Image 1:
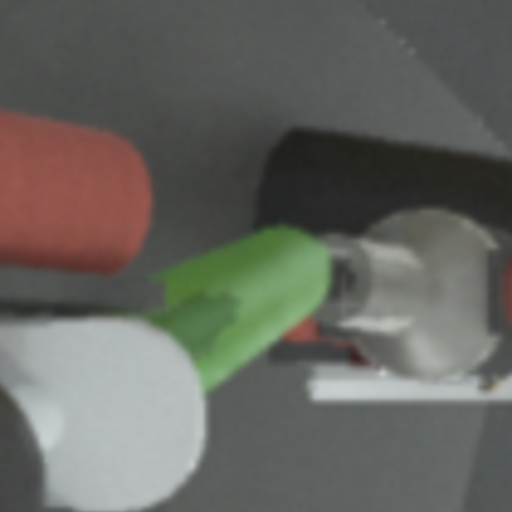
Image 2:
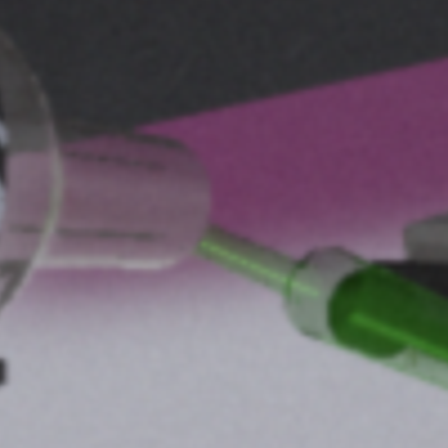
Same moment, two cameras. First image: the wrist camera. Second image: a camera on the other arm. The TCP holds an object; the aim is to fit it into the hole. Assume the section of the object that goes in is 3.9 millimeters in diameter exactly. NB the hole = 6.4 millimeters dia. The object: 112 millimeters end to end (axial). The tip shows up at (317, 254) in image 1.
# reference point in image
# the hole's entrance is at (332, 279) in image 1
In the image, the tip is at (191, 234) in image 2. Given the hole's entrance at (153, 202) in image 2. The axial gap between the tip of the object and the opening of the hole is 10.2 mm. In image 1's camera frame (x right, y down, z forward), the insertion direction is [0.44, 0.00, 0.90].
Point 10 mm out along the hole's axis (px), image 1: (298, 273)
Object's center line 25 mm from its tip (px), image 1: (276, 278)
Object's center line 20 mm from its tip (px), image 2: (314, 287)
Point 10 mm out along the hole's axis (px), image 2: (211, 207)
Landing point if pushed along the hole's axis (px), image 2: (131, 230)
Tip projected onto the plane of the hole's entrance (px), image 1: (350, 261)
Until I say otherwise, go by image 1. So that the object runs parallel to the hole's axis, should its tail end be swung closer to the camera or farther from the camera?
Farther
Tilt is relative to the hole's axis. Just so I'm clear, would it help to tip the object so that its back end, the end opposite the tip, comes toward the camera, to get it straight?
No
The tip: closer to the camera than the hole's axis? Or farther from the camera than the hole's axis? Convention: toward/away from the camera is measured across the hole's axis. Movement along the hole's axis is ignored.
Closer
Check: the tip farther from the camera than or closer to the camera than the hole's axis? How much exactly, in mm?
2 mm closer
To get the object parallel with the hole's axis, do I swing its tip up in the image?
No
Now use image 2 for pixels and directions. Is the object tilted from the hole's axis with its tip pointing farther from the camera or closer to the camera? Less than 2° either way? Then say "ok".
Farther
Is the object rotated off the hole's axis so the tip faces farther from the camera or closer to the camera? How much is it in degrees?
12° farther
